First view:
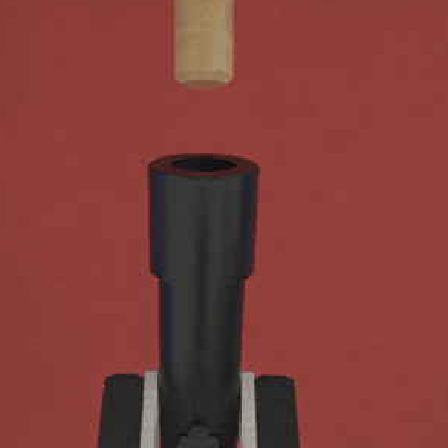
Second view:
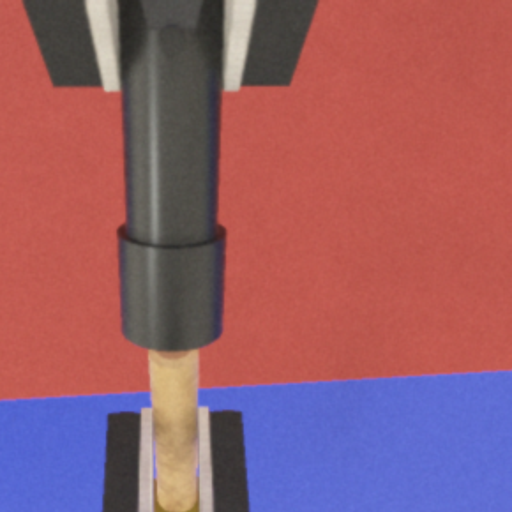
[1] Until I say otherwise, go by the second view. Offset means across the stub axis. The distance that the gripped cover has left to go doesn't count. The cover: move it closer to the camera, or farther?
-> Farther

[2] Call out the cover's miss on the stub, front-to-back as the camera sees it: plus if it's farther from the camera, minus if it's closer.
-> -10 mm

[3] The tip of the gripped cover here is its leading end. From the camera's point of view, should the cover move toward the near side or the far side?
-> Toward the far side.

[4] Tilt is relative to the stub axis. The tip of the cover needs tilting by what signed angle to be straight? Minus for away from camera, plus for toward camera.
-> -18.3°
